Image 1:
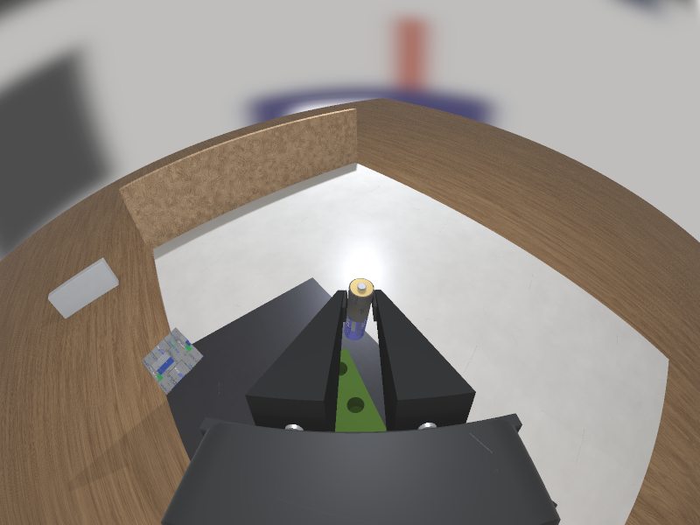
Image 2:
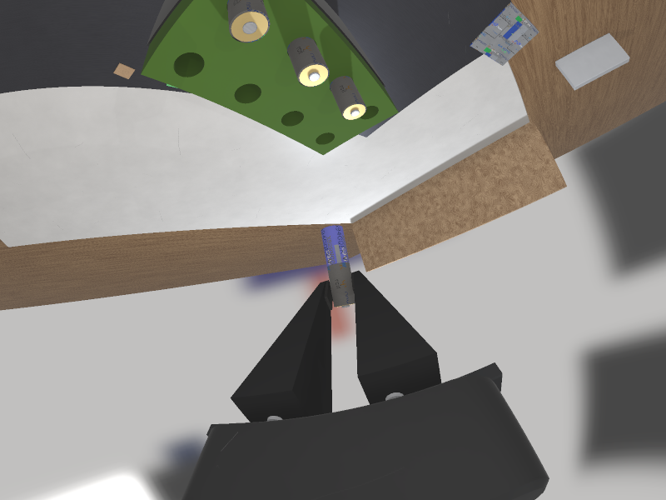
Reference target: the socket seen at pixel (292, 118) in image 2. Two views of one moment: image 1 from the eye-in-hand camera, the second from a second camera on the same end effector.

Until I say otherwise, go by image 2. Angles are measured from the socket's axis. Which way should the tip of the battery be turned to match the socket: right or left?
Left
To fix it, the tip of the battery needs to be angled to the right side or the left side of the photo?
It needs to be angled to the left side.
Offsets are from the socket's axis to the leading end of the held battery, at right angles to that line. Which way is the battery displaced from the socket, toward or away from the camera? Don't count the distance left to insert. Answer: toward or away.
away
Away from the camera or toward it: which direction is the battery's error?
Away from the camera.
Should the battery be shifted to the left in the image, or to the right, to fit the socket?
It should be shifted to the left.
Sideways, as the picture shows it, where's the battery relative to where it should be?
Too far right
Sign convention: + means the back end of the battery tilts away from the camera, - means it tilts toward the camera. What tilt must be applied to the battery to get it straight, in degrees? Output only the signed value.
+2
